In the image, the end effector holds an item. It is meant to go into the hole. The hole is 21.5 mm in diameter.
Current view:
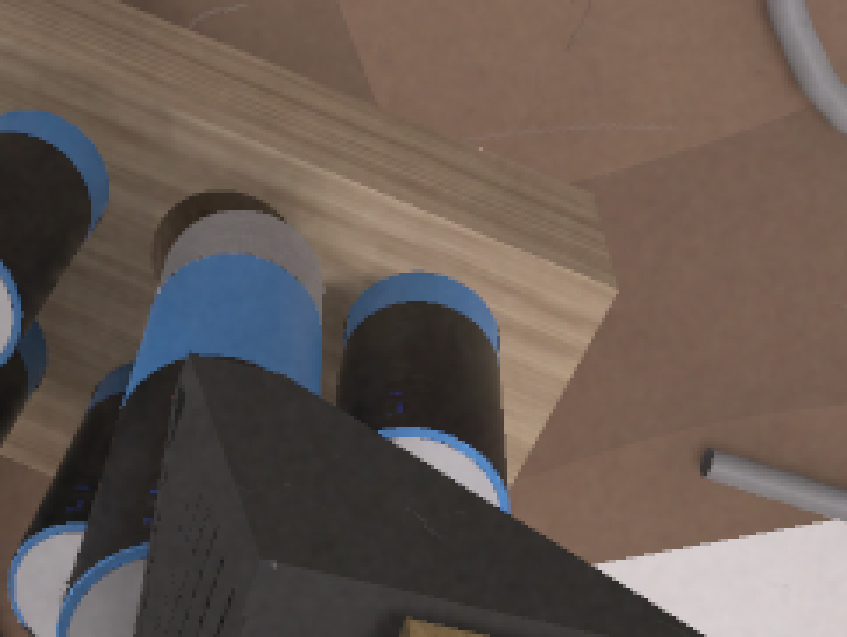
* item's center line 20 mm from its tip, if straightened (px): (217, 357)
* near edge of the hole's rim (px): (249, 195)
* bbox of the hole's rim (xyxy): [151, 190, 302, 329]
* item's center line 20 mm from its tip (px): (231, 355)
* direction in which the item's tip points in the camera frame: [0.11, -0.29, 0.95]

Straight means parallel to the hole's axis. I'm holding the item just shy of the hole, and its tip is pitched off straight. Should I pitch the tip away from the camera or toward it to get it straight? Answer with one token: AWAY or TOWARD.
TOWARD

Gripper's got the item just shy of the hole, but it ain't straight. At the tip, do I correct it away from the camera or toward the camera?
Toward

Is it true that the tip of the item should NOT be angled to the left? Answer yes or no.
yes

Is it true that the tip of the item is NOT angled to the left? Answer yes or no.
no
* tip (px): (242, 282)
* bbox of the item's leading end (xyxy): [163, 208, 322, 354]
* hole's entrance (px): (226, 261)
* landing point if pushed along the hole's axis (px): (254, 248)

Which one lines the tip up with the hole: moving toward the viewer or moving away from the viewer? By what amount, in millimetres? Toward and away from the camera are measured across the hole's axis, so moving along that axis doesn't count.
away, 3.3 mm

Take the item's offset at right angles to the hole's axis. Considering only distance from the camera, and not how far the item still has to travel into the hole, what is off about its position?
It is too close to the camera
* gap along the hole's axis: 10.6 mm
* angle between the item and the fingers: 7°
